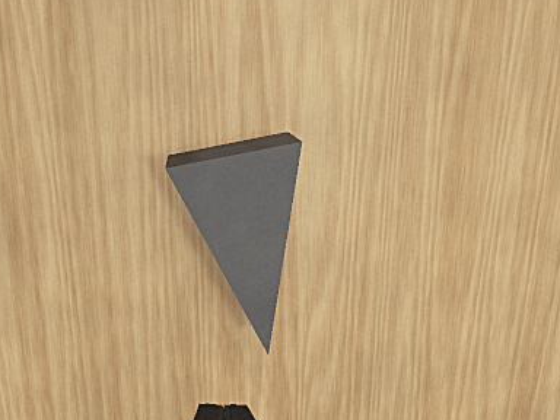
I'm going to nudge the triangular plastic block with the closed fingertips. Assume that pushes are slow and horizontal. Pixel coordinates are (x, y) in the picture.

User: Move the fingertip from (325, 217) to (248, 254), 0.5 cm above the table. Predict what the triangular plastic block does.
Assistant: It slides, and turns clockwise by about 30° (seen from above).
